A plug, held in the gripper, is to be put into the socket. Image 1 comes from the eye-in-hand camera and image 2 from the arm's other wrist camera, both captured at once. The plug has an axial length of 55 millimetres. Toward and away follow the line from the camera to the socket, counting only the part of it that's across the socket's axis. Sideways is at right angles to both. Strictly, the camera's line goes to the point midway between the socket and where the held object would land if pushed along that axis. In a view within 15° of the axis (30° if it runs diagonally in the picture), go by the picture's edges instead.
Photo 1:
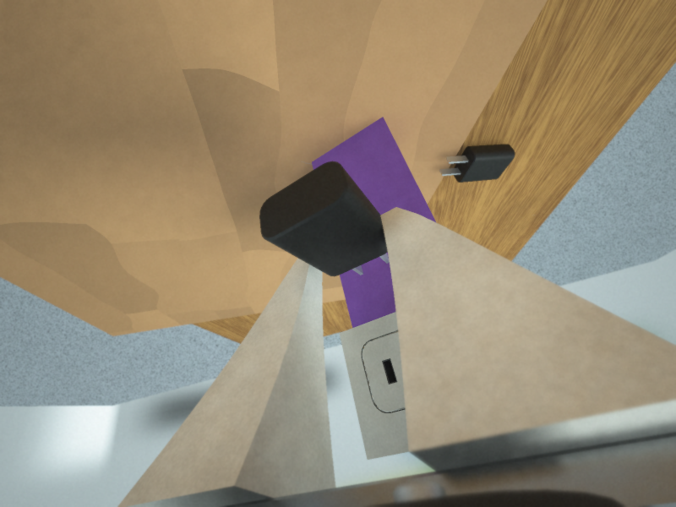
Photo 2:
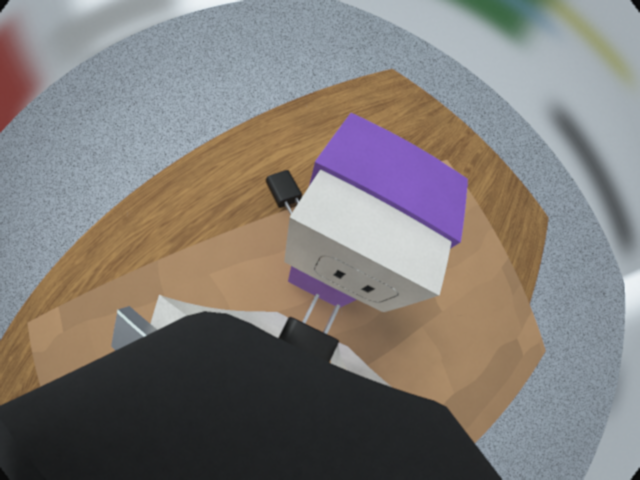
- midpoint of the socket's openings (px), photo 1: (405, 366)
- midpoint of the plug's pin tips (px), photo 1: (373, 262)
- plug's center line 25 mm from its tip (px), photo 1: (347, 240)
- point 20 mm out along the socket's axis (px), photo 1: (386, 364)
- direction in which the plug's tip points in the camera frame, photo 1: [0.49, 0.36, 0.79]
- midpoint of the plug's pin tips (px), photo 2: (327, 300)
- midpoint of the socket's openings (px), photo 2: (353, 281)
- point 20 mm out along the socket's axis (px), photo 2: (332, 329)
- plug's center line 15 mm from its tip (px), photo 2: (315, 324)
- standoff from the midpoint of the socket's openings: 0.1 cm
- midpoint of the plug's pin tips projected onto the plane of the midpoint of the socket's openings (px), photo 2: (328, 298)
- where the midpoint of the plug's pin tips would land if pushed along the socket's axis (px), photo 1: (374, 263)
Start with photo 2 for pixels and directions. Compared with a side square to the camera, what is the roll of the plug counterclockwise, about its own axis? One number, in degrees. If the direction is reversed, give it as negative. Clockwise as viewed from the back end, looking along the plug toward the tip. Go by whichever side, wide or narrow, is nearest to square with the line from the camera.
-6.8
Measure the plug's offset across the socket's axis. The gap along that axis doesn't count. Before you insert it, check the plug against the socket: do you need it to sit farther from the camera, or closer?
Closer
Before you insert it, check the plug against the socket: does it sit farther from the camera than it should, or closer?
Farther
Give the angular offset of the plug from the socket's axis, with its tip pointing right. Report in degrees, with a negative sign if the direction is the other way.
0.0
